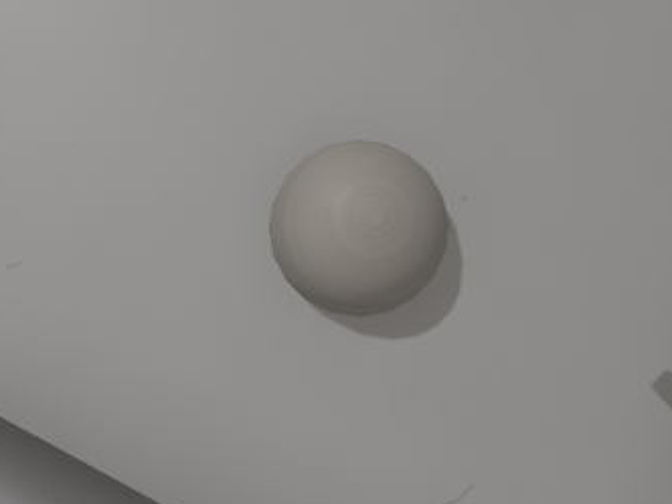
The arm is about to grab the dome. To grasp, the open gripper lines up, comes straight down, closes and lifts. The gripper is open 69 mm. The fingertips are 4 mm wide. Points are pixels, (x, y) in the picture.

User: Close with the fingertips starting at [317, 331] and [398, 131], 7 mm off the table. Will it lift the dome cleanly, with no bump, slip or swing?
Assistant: Yes
